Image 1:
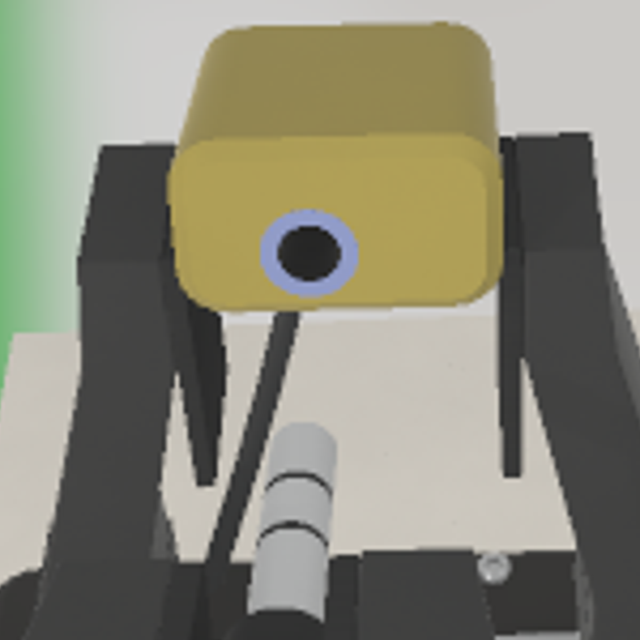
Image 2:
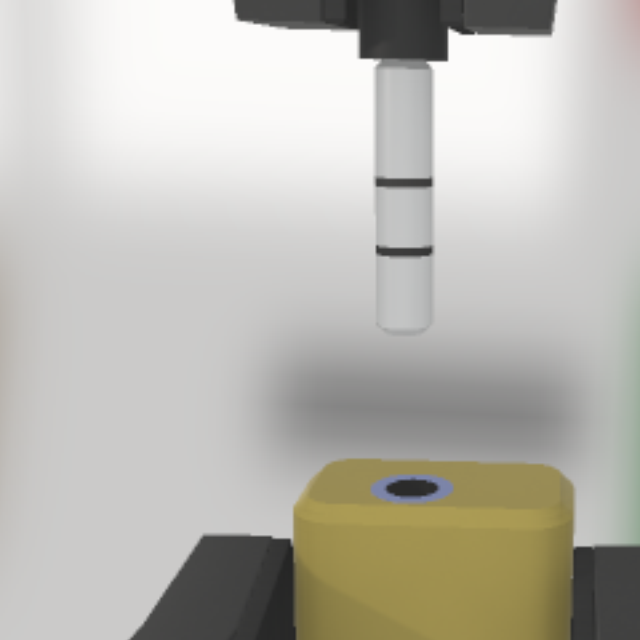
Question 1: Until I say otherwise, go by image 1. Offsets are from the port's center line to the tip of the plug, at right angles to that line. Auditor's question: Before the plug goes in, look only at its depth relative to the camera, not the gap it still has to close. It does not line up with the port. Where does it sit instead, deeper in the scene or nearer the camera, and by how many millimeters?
Deeper in the scene, 9 mm
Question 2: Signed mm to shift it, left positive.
2 mm
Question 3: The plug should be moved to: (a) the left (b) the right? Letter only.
a
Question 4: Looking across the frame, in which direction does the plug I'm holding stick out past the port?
To the right.
